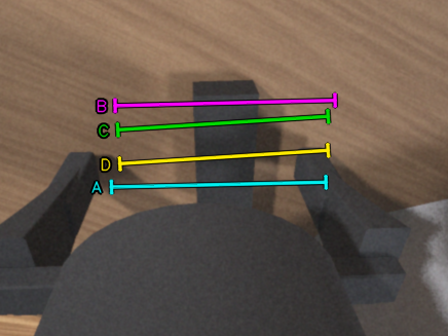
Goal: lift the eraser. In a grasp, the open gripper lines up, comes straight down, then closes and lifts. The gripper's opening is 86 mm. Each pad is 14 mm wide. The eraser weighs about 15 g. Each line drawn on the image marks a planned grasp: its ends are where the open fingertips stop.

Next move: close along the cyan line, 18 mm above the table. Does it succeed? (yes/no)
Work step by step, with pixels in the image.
Open fingertips: (111, 187) and (325, 182)
Way in: clear.
Between the pads: nothing. They close 5 mm short of it.
Answer: no
